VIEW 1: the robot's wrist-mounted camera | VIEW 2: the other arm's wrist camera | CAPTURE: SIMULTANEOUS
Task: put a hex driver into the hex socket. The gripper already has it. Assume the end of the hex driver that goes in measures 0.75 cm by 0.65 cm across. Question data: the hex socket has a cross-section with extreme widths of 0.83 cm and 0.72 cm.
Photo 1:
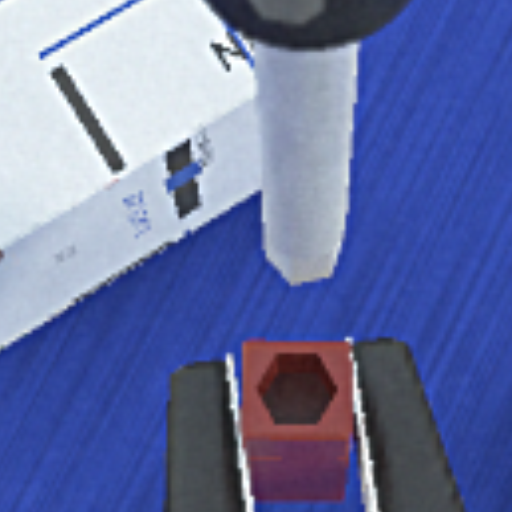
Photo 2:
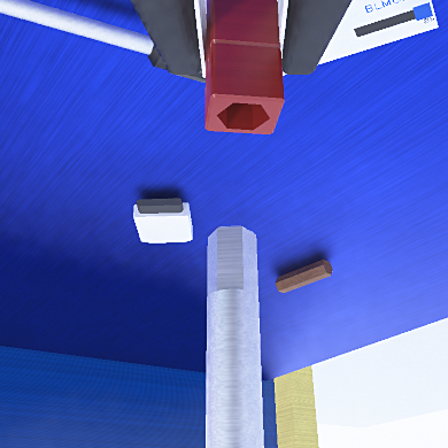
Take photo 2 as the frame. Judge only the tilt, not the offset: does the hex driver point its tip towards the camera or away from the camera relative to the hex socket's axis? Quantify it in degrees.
0 degrees
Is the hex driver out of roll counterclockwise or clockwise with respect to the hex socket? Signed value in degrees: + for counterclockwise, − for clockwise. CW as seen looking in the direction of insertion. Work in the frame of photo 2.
13
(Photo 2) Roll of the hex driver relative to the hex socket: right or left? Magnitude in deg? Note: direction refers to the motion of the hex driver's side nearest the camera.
left, 13 degrees
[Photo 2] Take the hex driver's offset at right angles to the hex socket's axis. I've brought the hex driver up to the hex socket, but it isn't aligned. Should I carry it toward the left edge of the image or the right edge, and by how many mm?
The right edge, 2.2 mm
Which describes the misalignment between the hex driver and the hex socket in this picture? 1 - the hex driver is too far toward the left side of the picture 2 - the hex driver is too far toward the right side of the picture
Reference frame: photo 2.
1
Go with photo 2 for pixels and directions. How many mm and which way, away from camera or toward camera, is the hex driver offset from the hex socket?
10.0 mm away from the camera.
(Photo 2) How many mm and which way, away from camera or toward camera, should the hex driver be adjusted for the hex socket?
10.0 mm toward the camera.
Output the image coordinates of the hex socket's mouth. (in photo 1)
[296, 388]
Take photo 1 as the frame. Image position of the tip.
[303, 249]
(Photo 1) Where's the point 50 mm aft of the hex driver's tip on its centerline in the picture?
[305, 66]
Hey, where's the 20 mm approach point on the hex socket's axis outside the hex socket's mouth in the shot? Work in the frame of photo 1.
[296, 342]
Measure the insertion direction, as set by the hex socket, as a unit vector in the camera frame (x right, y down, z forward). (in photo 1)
[0.02, 0.38, 0.92]
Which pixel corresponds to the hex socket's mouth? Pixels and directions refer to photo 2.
[243, 116]
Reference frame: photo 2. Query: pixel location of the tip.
[231, 233]
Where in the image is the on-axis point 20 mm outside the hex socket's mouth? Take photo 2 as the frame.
[246, 239]
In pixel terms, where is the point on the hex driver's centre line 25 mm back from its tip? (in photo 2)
[234, 408]
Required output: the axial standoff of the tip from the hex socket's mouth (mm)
14.9 mm
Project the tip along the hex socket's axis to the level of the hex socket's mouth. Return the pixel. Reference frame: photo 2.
[230, 150]
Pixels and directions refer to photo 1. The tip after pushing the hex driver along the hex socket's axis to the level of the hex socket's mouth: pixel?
[303, 289]
